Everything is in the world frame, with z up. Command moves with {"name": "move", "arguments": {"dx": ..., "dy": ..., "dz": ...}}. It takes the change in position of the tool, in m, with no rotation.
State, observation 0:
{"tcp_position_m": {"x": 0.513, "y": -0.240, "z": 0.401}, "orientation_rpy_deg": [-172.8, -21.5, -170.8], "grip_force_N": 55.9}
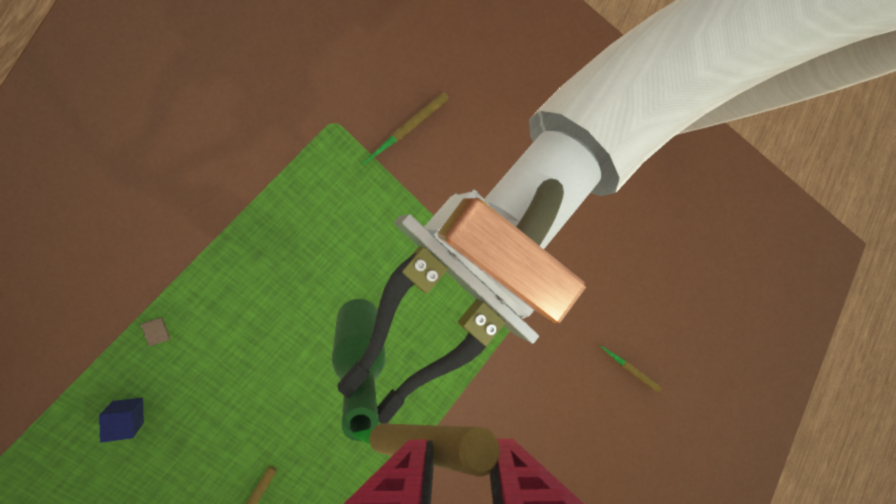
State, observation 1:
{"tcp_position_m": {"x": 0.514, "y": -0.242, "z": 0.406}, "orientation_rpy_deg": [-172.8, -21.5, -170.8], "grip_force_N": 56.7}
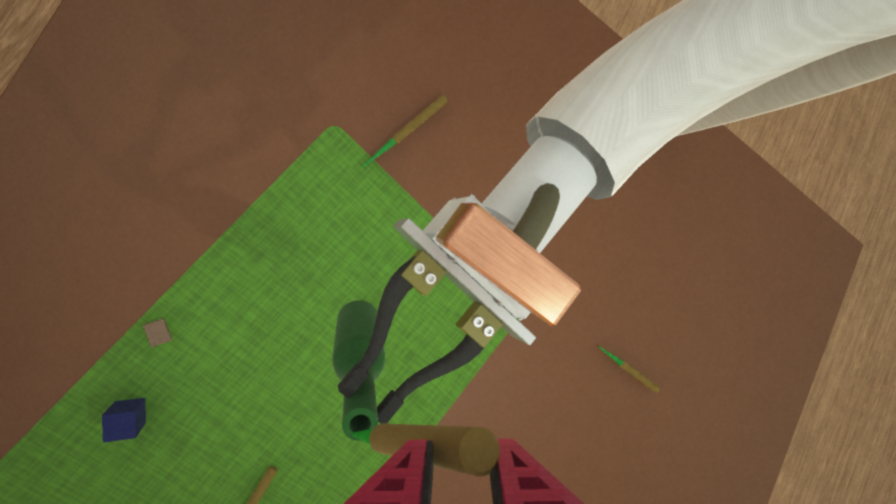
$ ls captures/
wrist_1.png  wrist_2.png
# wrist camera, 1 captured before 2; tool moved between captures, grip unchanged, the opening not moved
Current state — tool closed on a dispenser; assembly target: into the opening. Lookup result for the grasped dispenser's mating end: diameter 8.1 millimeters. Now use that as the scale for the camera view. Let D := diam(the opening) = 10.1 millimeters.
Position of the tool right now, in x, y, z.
{"x": 0.514, "y": -0.242, "z": 0.406}
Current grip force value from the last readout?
56.7 N
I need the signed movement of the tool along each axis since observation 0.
{"x": 0.001, "y": -0.002, "z": 0.005}
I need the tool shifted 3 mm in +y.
{"name": "move", "arguments": {"dx": 0.000, "dy": 0.003, "dz": 0.000}}
